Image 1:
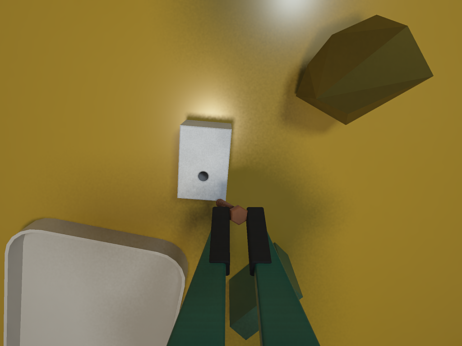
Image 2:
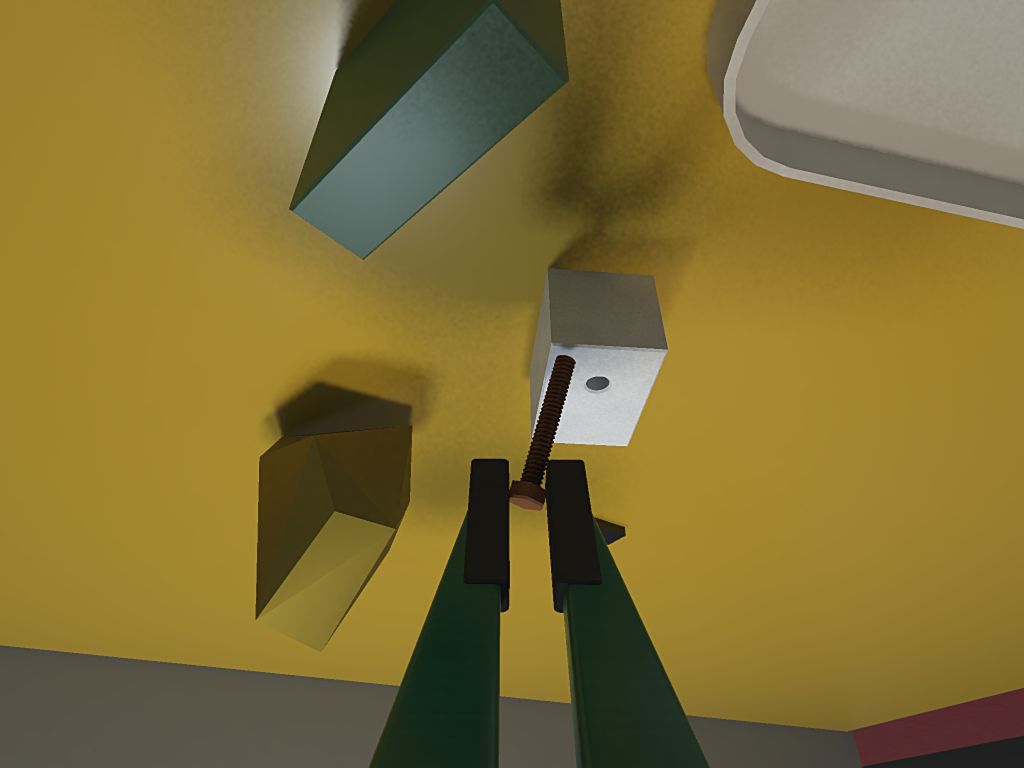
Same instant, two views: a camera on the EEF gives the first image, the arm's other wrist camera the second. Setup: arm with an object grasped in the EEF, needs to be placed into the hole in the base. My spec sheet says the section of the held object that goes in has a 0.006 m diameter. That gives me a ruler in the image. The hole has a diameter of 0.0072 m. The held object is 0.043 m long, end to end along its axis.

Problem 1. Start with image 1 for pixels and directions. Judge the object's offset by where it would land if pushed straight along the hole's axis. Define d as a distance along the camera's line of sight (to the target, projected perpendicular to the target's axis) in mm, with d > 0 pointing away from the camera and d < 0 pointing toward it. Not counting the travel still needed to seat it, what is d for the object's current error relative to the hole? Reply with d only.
16
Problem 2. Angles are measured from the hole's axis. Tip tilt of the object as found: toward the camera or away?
As found, the tip is tilted 15° away from the camera.
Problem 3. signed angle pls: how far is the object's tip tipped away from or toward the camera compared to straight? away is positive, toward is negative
+15°
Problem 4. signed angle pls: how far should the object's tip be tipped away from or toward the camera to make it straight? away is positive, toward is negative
-15°
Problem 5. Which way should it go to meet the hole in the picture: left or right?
Left
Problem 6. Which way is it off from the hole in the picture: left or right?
Right
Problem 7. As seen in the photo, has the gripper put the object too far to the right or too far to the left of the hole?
It has put it too far to the right.
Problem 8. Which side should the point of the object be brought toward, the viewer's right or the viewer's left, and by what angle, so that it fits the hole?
The viewer's right, 14°
